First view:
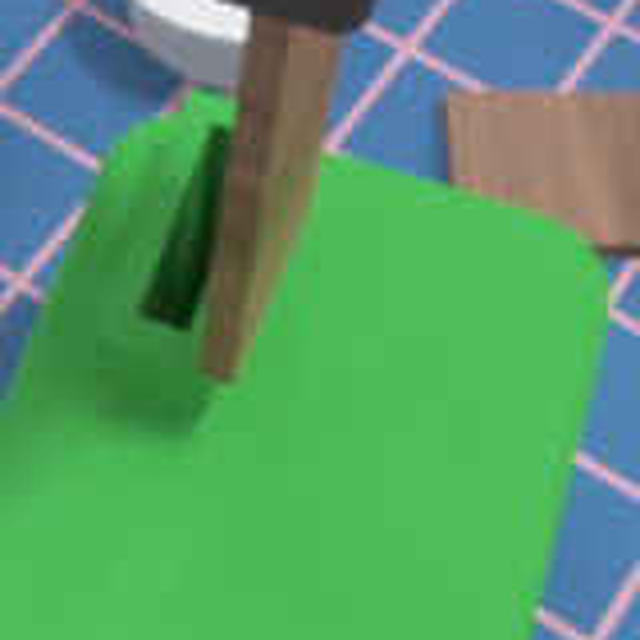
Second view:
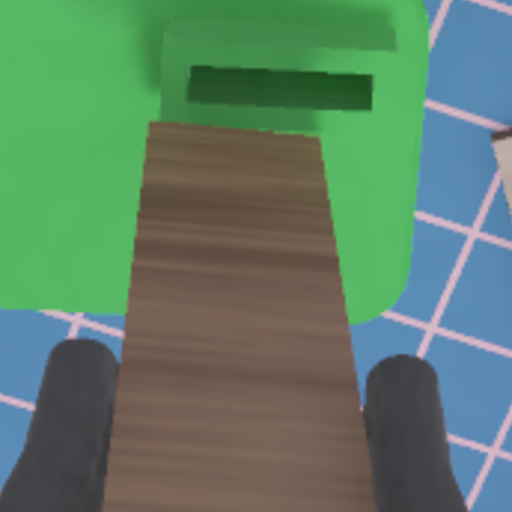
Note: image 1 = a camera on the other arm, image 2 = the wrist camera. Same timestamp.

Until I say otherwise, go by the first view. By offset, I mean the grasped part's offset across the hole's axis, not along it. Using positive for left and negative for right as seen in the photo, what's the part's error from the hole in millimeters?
-6.8 mm
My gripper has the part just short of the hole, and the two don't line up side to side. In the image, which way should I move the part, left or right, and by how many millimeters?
Left, 6.8 mm
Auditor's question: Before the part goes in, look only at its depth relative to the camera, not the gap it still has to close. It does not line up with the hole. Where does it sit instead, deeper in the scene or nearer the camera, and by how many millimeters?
Nearer the camera, 7.5 mm
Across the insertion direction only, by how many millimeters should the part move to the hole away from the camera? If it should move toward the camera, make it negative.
+7.5 mm
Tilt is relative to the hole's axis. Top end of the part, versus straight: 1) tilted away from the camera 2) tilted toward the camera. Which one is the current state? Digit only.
1
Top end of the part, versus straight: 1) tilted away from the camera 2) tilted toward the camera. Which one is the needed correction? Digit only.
2
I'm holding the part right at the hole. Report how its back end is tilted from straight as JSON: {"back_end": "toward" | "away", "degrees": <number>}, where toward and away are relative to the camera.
{"back_end": "away", "degrees": 2.3}
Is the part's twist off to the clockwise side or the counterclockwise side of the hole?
clockwise
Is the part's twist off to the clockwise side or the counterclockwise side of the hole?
clockwise
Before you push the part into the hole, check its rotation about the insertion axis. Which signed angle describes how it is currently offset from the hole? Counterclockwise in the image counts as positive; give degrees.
-3.6°
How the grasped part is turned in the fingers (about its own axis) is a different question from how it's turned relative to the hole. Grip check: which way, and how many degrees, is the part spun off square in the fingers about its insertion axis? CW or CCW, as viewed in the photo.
CW 3.6°
